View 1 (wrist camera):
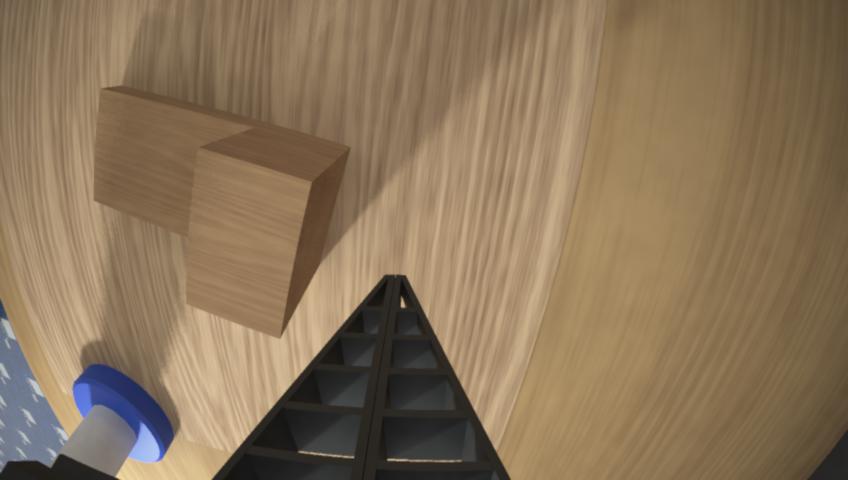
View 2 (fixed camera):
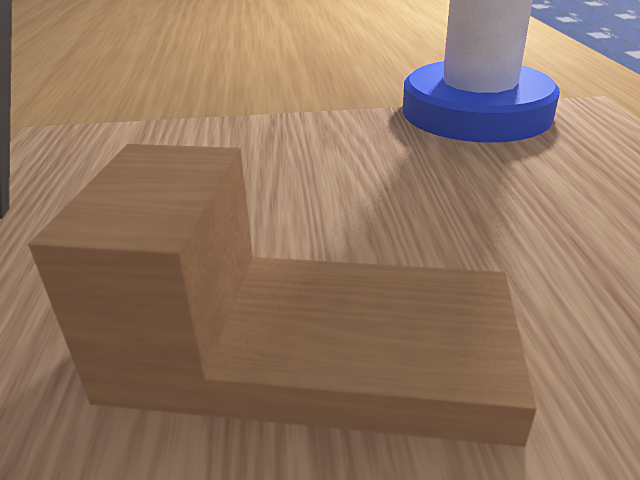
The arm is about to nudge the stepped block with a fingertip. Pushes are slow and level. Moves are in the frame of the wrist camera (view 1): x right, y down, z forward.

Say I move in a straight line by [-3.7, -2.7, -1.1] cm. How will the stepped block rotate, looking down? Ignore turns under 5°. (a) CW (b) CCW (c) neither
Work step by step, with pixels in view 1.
The push goes from [395, 283] to [276, 197].
In view 1, it goes mostly left.
The center of mass is at [225, 194]. Projected to the push's height, it's at [192, 216].
The push's line passes above the center of mass.
Pushing left, above the center of mass, turns it counterclockwise.
Answer: b

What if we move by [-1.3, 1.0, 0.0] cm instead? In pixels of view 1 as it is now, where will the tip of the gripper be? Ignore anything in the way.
[358, 313]

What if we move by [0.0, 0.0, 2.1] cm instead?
[399, 277]
